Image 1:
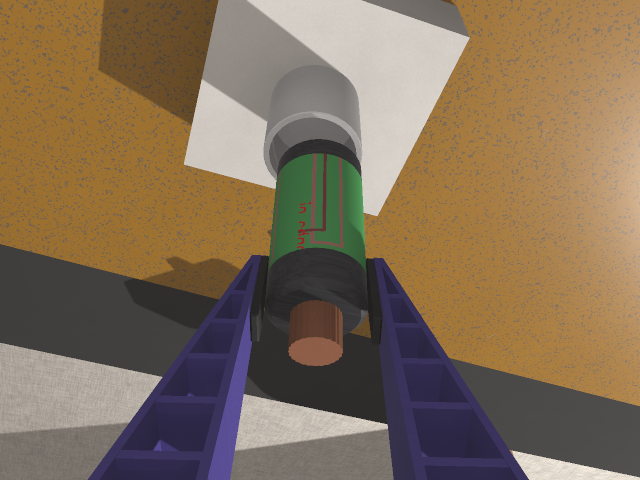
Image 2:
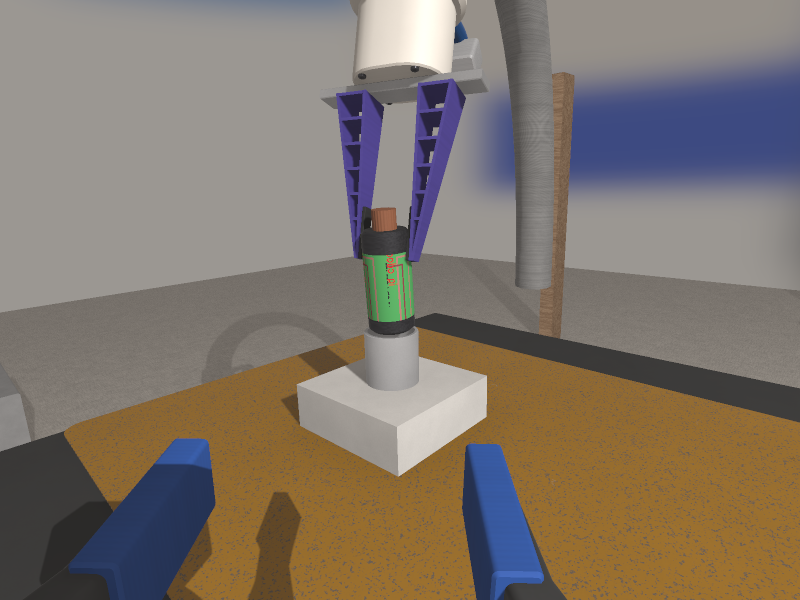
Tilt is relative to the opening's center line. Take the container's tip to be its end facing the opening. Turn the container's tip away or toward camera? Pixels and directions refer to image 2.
toward
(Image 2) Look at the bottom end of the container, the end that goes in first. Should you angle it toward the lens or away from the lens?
toward
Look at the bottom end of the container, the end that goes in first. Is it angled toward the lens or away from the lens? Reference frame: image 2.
away
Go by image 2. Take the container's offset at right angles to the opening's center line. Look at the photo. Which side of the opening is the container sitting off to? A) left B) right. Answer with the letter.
B
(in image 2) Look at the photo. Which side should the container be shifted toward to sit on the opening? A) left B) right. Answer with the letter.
A
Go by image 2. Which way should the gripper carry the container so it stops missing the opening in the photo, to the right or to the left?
It should carry it to the left.
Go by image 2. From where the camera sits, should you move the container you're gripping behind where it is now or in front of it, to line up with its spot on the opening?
Behind
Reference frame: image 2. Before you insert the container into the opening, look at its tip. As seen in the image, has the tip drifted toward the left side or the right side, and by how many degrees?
The right side, 2 degrees
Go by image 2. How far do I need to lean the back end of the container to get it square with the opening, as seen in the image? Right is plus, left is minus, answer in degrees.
2°
